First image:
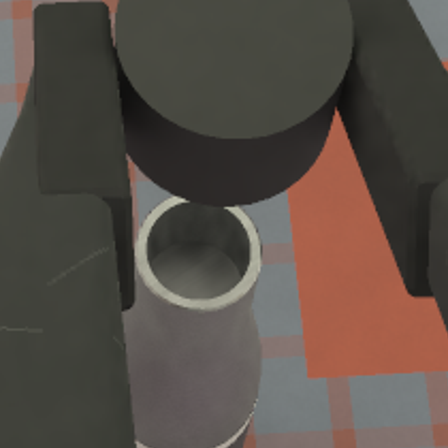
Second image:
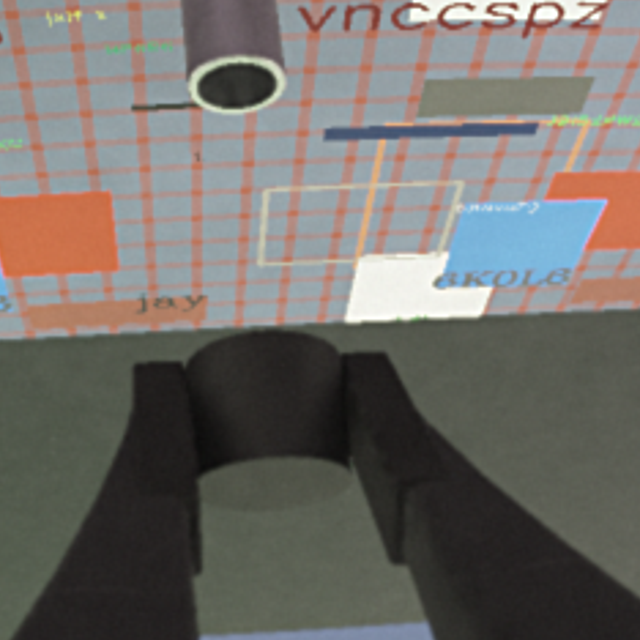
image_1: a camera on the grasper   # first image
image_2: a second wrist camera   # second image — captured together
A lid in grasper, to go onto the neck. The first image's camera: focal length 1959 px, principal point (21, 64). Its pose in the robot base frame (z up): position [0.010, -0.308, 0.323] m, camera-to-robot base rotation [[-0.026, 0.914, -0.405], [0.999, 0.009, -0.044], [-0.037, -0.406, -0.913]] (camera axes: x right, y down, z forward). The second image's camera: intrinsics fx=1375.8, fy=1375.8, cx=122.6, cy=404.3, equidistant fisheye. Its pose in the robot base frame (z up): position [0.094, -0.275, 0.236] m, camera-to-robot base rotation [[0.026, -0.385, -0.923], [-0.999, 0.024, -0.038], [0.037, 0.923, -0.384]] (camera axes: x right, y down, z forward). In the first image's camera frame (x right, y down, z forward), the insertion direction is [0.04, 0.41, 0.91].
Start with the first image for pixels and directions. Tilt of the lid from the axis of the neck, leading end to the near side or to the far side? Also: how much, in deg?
0°
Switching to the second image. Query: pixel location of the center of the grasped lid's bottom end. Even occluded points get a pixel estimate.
(262, 362)
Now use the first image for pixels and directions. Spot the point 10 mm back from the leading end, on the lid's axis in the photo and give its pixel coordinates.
(229, 57)
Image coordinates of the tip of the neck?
(198, 249)
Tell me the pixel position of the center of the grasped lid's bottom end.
(222, 105)
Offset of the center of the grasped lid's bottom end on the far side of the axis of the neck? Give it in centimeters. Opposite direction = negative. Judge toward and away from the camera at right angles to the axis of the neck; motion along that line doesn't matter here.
-0.08
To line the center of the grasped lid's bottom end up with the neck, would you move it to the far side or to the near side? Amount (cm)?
far side, 0.08 cm
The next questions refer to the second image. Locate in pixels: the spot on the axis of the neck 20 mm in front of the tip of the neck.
(249, 215)
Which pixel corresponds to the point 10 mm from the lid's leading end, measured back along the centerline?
(269, 441)
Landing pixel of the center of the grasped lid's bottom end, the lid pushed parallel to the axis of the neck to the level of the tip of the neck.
(236, 82)
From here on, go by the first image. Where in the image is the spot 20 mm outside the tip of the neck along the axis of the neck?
(208, 182)
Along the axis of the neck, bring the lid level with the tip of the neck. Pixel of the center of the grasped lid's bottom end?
(199, 257)
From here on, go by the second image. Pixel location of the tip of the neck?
(237, 86)
